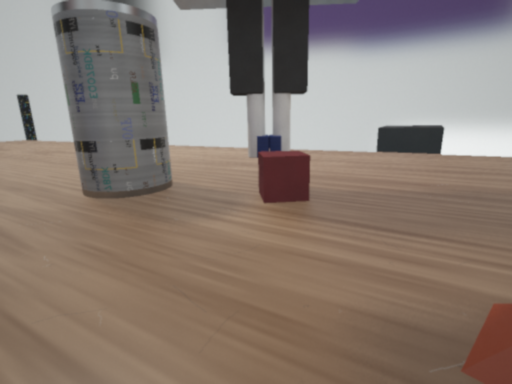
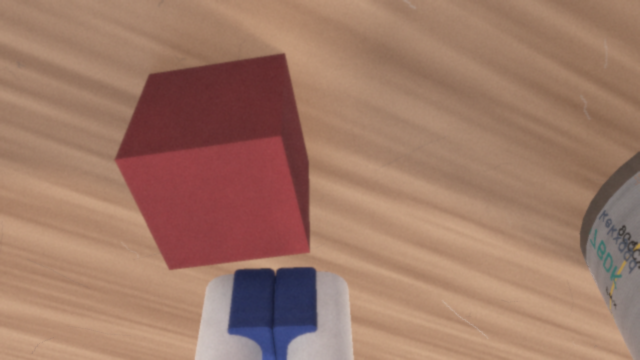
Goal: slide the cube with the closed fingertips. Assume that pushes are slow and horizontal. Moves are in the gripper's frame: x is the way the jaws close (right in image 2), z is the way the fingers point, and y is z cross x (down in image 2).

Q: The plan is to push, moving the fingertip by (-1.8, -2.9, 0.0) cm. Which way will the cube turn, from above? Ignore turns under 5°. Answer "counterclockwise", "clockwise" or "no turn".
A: clockwise

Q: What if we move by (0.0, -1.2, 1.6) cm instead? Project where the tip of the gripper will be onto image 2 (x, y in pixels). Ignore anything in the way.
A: (276, 203)

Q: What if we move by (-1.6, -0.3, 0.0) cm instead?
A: (206, 284)
